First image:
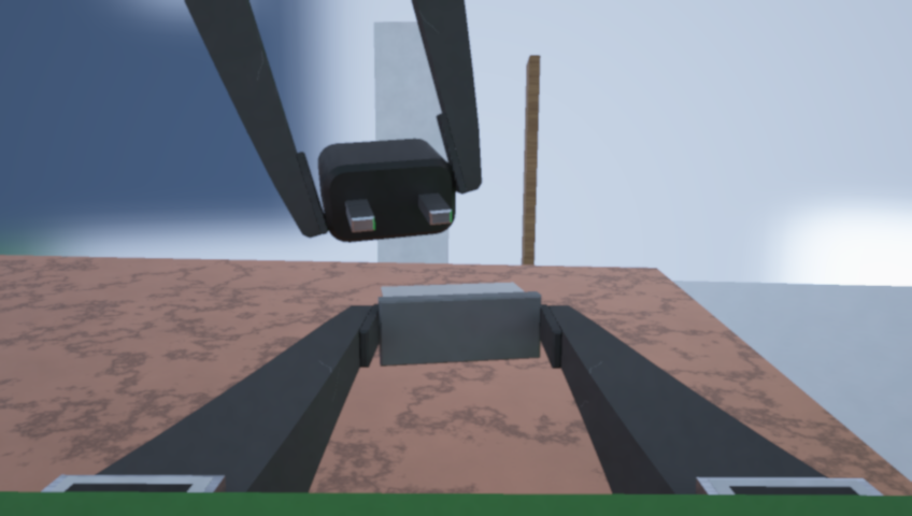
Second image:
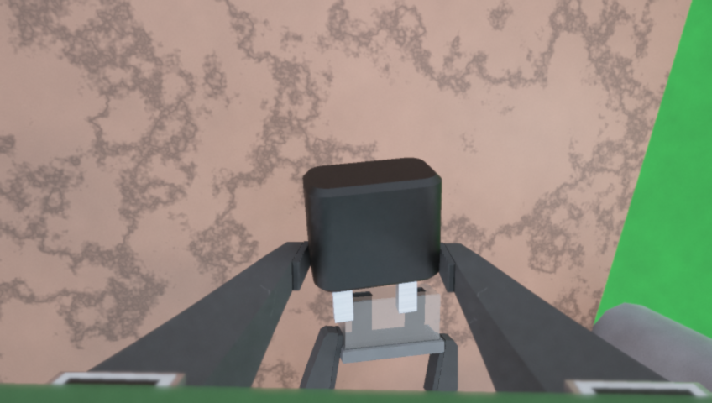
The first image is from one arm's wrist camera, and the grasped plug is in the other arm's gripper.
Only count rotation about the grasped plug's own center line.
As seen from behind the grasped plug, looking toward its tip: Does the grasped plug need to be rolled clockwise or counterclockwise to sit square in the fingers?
clockwise

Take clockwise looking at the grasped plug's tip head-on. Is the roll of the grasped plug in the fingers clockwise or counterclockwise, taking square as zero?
clockwise

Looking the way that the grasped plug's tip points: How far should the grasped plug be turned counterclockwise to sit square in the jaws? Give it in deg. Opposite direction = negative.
-12.3

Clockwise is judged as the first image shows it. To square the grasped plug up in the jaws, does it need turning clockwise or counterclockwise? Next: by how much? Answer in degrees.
counterclockwise, 12.3°
